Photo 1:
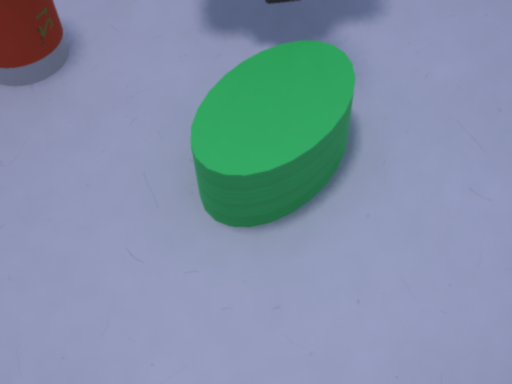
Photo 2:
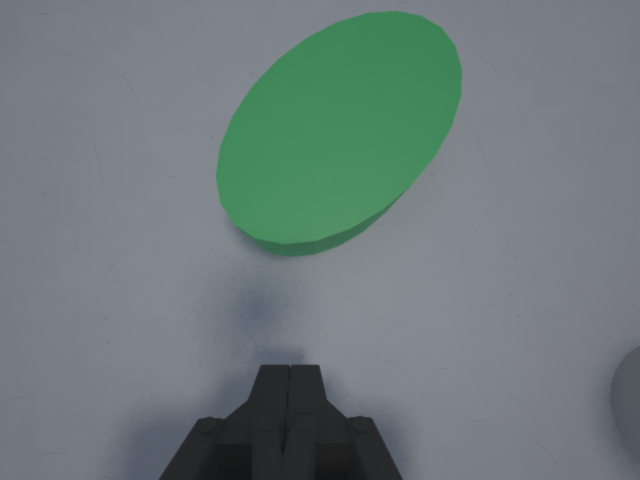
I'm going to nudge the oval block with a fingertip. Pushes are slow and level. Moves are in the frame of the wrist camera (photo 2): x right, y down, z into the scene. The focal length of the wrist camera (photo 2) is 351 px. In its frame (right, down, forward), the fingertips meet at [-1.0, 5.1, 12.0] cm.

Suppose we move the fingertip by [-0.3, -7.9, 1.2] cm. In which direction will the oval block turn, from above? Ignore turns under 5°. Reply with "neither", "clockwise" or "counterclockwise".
clockwise

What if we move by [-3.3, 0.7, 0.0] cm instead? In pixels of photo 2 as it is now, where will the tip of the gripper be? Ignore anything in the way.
[195, 407]

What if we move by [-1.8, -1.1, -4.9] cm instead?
[179, 434]

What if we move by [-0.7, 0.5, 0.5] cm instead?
[273, 394]
